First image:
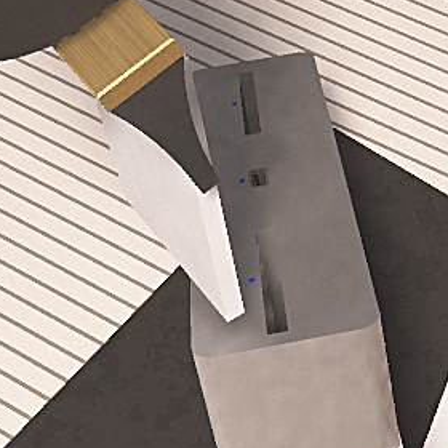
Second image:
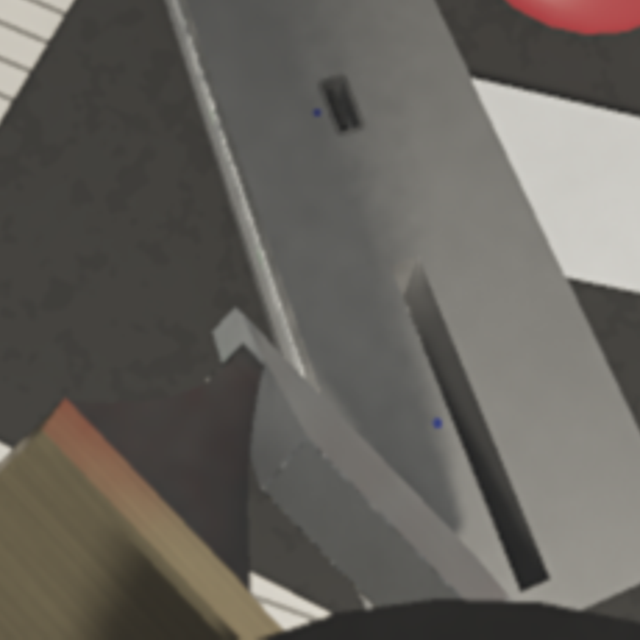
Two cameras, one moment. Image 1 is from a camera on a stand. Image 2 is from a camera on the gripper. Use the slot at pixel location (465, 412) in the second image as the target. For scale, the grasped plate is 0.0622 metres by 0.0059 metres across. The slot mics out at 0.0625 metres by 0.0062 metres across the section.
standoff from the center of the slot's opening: 13 mm
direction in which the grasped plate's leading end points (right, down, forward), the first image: [0.04, 0.64, 0.77]
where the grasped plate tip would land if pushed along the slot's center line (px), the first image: (191, 288)
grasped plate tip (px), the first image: (182, 253)
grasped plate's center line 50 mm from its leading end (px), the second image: (406, 534)
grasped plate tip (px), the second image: (343, 443)
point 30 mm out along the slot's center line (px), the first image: (253, 193)
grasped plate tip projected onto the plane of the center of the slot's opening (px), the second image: (342, 448)
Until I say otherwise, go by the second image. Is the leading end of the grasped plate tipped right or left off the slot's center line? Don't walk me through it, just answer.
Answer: left
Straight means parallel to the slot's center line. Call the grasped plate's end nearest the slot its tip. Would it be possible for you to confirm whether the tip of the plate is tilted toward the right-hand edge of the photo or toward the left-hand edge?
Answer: It is tilted toward the left-hand edge.
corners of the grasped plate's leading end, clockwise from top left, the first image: (125, 199), (141, 191), (244, 312), (227, 322)
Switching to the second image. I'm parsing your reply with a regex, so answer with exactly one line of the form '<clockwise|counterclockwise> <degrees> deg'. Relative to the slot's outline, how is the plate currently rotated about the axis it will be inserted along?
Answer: counterclockwise 26 deg
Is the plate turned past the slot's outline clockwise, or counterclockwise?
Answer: counterclockwise
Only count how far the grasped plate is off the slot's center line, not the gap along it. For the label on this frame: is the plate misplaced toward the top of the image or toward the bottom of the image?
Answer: Bottom
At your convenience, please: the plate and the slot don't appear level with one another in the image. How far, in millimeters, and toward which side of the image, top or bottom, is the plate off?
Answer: Toward the bottom, 7 mm
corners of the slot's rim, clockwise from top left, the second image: (390, 266), (418, 255), (551, 579), (520, 593)
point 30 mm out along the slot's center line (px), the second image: (488, 392)
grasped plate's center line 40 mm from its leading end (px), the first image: (158, 163)
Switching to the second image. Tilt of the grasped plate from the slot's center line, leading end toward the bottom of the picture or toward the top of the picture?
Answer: up
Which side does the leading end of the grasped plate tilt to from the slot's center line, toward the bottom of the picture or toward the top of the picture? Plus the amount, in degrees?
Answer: up, 17 degrees
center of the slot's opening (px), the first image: (270, 277)
